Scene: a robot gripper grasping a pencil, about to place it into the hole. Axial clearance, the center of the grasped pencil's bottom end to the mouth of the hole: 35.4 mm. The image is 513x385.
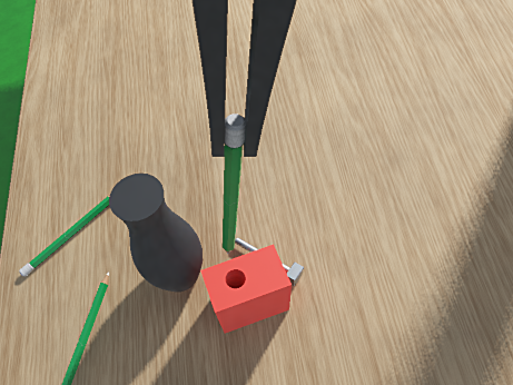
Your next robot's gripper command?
Tilt the pencil's top 7.1° left and 2.1° farther from the camera, pivoting on its lower end. Then push it straight in.

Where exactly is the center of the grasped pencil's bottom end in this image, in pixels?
(228, 253)

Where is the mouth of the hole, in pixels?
(235, 278)

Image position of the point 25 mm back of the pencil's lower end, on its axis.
(229, 232)

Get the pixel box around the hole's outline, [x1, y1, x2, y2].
[225, 269, 245, 288]

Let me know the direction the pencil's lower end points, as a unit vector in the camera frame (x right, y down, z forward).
[0.00, 0.42, 0.91]

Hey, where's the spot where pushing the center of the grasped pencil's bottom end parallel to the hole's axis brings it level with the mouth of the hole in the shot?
(233, 276)
